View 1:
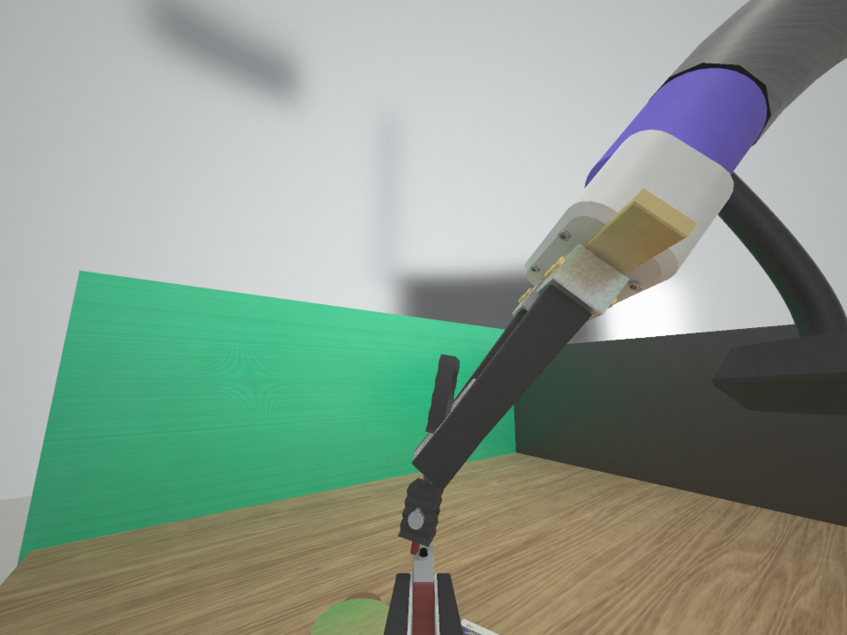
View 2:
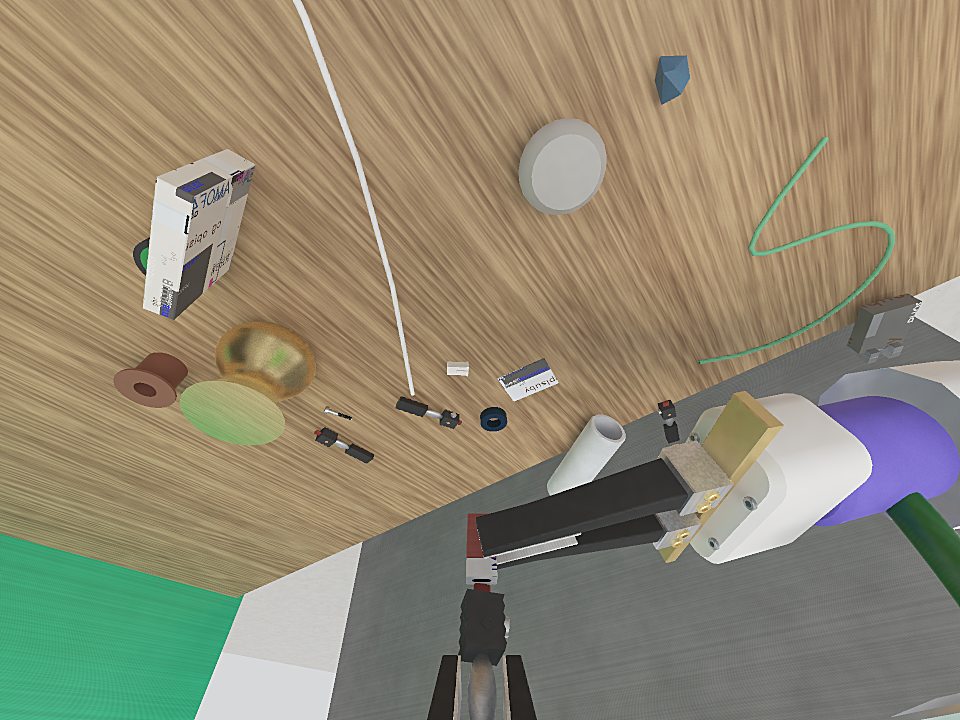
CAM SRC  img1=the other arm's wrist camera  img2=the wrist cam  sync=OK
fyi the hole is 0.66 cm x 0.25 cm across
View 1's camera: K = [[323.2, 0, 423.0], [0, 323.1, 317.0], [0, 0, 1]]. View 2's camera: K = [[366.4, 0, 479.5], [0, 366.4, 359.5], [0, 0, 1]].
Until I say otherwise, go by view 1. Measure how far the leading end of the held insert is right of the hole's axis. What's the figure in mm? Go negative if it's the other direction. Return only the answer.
-3.2
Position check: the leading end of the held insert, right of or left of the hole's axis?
Left
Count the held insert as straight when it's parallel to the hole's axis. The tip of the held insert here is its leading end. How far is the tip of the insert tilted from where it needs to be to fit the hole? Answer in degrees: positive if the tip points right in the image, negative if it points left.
-12°
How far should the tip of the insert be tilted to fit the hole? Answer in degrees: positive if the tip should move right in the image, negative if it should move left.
+12°
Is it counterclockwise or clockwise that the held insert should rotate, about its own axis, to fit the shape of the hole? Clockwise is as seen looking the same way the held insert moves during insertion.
Counterclockwise
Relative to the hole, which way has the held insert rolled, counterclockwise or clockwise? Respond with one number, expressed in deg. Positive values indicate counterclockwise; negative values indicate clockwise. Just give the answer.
-14
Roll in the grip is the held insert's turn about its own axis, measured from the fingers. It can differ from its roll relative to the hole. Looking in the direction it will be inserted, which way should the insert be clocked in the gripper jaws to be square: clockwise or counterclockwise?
Counterclockwise
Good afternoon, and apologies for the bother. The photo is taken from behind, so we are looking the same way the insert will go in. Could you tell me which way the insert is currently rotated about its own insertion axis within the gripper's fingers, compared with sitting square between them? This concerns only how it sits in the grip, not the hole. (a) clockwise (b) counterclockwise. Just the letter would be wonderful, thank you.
a
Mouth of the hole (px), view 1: (423, 552)
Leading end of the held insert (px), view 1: (414, 551)
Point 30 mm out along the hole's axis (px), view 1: (423, 461)
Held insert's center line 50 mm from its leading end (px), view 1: (441, 408)
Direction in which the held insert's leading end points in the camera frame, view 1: [-0.20, 0.95, -0.23]
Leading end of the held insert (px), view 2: (482, 585)
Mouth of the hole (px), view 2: (481, 580)
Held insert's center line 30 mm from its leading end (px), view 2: (482, 687)
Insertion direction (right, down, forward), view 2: [0.00, -0.64, 0.77]
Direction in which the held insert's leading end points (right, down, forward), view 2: [0.01, -0.47, 0.88]
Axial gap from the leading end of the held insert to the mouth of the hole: 0.5 mm
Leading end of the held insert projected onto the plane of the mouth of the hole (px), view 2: (482, 583)
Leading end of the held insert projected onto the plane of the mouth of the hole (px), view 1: (414, 552)
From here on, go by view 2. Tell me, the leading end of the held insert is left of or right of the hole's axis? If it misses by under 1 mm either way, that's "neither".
neither
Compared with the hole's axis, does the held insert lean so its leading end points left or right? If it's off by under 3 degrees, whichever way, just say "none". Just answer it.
none
